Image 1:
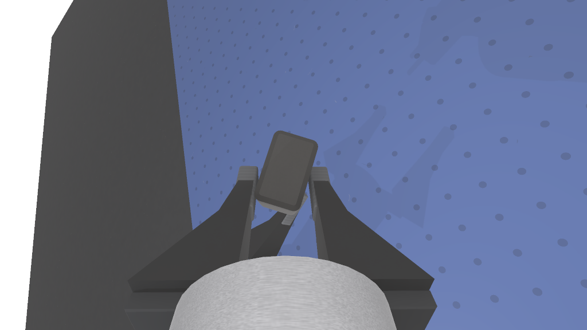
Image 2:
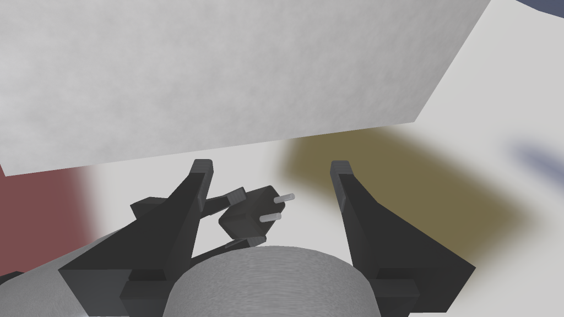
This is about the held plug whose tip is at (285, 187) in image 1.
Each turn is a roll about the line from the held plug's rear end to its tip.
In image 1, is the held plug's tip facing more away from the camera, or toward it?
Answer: Away
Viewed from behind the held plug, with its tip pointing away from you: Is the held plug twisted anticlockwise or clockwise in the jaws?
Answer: Clockwise
